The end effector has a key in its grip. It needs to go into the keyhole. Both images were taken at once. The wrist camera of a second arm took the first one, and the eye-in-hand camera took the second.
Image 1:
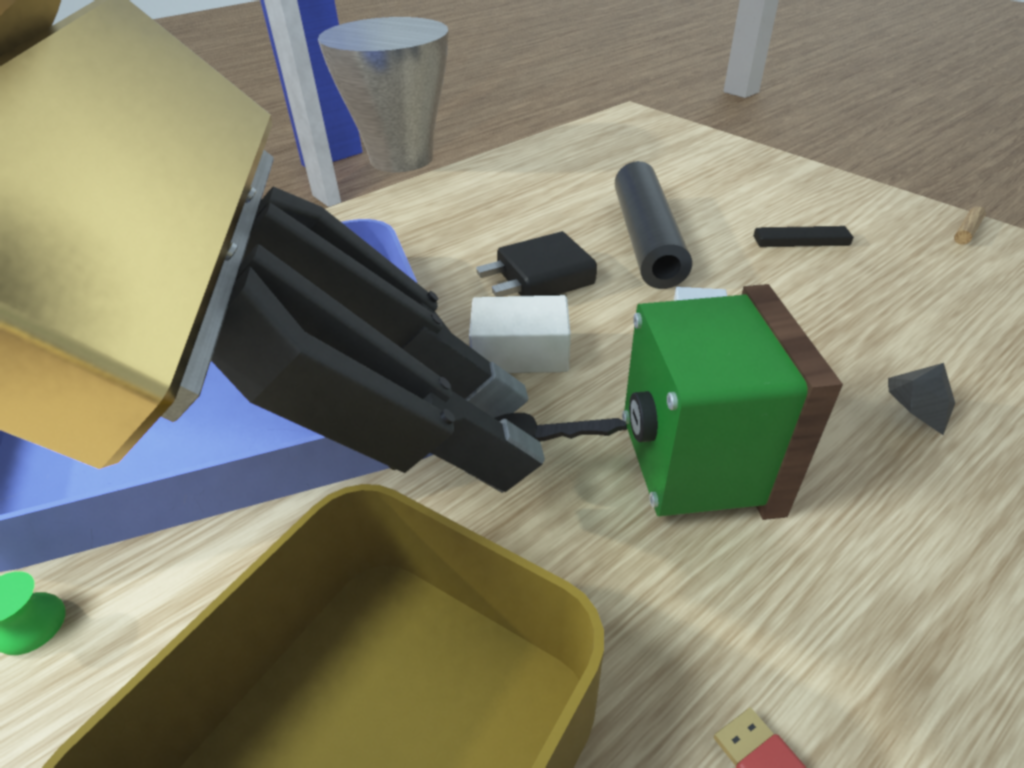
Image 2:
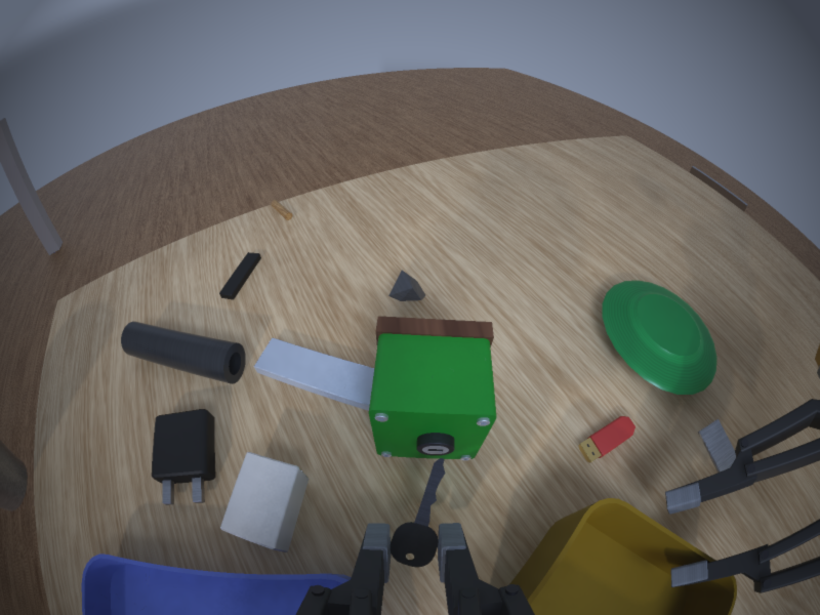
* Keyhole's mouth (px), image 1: x=635, y=417
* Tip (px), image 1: x=626, y=425
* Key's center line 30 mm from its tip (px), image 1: x=545, y=432
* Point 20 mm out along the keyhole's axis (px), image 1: x=581, y=422
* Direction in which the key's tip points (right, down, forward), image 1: [0.95, -0.10, -0.29]
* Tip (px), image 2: x=442, y=458
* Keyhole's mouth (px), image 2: x=435, y=450
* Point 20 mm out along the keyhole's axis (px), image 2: x=434, y=490
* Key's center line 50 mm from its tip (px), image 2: x=410, y=555
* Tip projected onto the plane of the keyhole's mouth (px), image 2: x=442, y=450
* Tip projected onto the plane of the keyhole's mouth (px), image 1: x=637, y=424

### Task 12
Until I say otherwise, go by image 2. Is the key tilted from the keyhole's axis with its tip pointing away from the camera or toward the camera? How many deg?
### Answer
Toward, 13°

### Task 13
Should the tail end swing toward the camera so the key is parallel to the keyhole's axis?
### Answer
Yes

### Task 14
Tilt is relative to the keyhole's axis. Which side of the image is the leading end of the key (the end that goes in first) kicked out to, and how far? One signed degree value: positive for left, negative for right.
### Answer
-16°

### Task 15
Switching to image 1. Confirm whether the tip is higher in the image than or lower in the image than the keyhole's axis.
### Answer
Lower

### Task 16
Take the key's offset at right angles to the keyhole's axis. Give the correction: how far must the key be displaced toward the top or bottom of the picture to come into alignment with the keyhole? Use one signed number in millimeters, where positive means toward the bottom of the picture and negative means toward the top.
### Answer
-2.7 mm
